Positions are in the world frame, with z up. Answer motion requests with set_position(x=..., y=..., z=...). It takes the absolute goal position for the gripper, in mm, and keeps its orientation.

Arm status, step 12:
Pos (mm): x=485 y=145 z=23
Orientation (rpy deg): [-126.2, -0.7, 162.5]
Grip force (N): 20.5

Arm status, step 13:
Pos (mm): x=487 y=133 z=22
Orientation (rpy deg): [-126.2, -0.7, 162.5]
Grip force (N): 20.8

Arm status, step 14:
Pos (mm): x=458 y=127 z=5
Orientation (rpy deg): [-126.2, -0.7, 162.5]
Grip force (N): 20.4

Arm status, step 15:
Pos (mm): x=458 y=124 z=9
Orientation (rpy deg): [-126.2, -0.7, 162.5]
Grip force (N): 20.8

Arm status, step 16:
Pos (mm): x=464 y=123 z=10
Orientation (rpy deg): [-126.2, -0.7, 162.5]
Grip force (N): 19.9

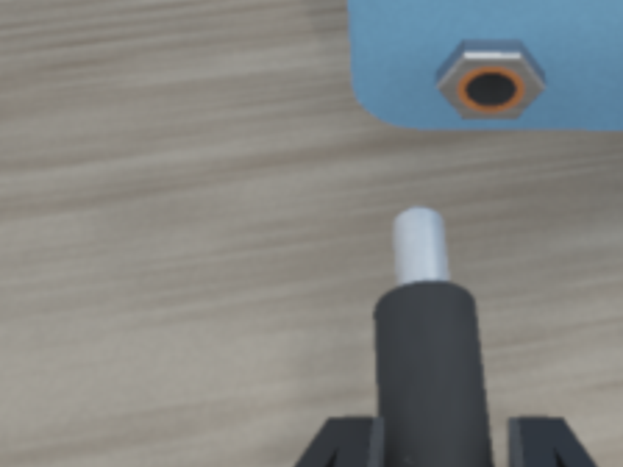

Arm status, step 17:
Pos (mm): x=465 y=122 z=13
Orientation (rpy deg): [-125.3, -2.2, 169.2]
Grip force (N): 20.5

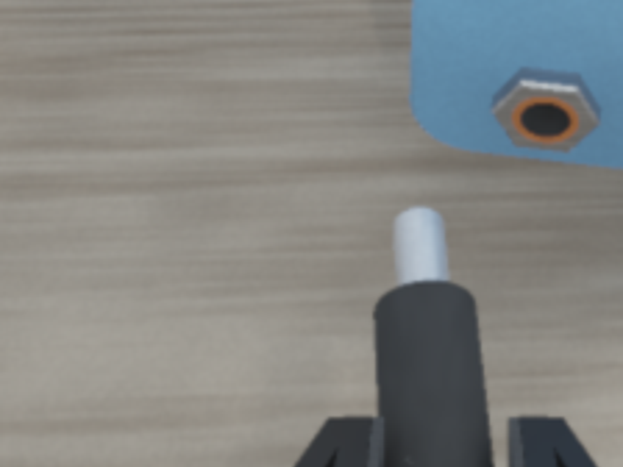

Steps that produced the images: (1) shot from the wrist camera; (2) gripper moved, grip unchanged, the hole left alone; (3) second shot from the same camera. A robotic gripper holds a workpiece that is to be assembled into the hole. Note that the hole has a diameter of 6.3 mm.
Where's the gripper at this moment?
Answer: x=465 y=122 z=13
